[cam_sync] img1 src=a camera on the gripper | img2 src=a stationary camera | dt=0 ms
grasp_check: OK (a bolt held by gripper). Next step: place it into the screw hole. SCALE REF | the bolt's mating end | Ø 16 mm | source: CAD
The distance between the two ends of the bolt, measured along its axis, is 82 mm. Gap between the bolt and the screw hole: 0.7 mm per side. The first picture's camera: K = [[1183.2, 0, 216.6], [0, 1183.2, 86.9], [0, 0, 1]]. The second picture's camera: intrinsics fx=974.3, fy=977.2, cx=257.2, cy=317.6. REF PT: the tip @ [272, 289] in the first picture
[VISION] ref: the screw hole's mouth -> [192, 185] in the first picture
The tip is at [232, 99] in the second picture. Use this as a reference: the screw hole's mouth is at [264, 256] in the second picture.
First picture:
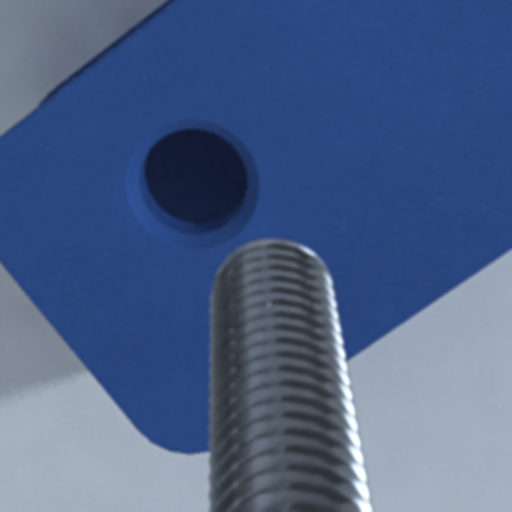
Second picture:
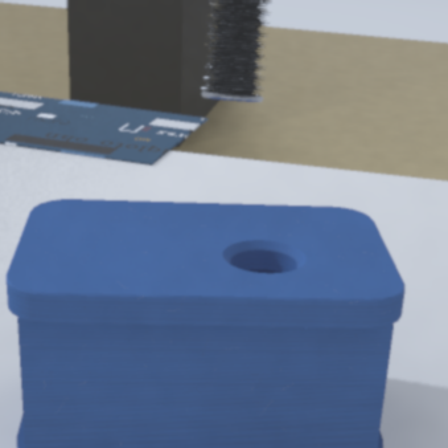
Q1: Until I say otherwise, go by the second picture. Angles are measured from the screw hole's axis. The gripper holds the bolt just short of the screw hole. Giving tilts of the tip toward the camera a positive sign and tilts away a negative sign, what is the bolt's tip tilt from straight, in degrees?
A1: +12°

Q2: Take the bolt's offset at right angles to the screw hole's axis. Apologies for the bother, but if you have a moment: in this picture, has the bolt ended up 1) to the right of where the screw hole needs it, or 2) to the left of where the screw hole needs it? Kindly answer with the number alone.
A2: 2

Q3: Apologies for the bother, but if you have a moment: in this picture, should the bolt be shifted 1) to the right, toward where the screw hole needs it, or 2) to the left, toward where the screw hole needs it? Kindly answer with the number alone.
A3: 1

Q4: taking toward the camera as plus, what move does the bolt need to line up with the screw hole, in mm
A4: +10.3 mm

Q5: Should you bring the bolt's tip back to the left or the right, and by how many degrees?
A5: The right, 2°

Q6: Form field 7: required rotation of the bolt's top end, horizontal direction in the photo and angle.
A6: Left, 2°
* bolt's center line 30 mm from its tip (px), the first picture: [284, 441]
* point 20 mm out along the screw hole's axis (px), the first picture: [177, 223]
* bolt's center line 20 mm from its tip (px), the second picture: [239, 15]
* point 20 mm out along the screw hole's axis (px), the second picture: [269, 181]
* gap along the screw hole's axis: 0.0372 m
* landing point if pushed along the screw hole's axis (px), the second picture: [226, 238]
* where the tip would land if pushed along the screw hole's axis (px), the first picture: [281, 205]
